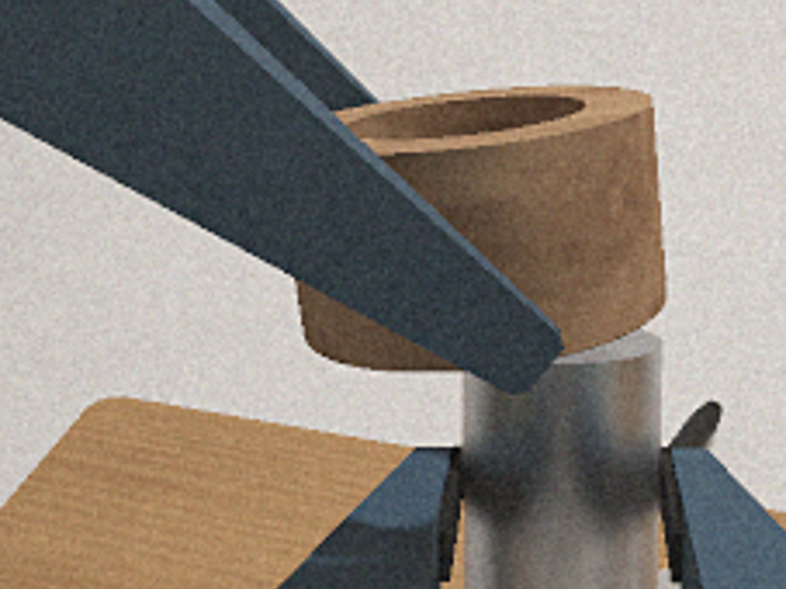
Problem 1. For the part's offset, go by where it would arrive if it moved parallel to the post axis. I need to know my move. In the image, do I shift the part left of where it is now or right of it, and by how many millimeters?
Right of it, 7.6 mm

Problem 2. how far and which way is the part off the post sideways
7.6 mm left

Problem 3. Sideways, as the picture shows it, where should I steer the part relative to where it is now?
Further right

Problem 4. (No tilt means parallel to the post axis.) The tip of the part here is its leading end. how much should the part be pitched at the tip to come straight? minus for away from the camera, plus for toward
+6°

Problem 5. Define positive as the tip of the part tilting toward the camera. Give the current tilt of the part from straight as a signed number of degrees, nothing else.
-6

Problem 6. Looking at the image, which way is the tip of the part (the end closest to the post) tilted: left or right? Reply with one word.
right

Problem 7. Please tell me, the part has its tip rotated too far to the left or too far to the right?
Too far to the right.

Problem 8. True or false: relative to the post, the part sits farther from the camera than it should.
False

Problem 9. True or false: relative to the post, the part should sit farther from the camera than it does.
True

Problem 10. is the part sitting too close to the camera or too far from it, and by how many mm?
too close to the camera, 14.9 mm
